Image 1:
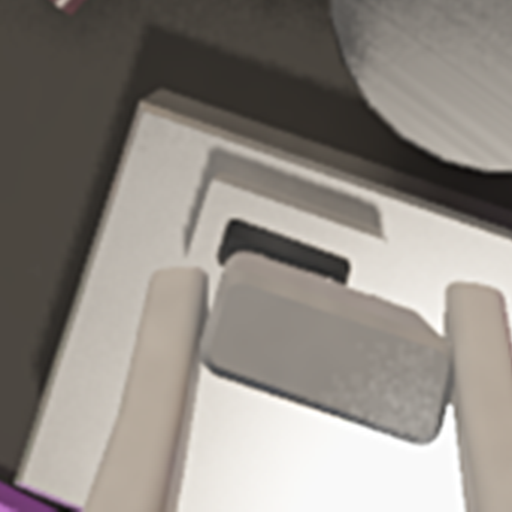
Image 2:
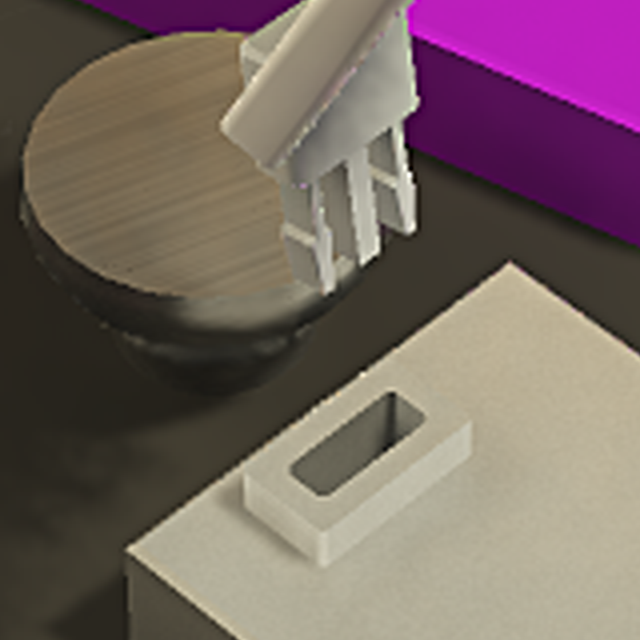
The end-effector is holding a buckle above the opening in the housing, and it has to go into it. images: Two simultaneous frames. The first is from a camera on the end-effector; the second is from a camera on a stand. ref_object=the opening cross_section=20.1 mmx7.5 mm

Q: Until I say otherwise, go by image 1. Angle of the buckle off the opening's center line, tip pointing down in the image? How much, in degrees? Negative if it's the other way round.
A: 9

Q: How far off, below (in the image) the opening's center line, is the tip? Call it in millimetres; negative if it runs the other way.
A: -3.0

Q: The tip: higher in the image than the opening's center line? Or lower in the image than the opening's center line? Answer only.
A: higher

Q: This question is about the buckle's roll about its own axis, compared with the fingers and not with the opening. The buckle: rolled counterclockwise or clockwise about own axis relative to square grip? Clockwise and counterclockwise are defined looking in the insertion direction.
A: clockwise

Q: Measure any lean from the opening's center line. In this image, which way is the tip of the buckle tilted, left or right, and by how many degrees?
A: Left, 4 degrees

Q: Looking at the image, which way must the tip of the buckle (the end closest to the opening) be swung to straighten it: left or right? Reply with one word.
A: right
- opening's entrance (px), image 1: (283, 261)
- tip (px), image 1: (311, 301)
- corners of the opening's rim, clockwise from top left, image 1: (228, 214), (354, 260), (340, 310), (213, 263)
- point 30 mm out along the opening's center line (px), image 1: (269, 325)
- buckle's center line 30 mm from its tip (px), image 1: (324, 342)
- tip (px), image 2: (354, 252)
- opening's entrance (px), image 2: (357, 443)
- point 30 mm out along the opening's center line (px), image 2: (356, 288)
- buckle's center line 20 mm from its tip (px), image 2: (337, 129)
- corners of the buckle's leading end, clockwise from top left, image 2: (291, 276), (382, 210), (416, 228), (325, 294)
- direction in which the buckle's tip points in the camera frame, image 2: [0.11, 0.84, 0.53]
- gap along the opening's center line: 30.4 mm
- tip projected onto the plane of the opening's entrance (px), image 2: (355, 409)
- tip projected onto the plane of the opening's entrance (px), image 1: (318, 241)

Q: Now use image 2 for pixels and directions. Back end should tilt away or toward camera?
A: toward

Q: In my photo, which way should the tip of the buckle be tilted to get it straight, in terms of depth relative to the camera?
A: Away from the camera
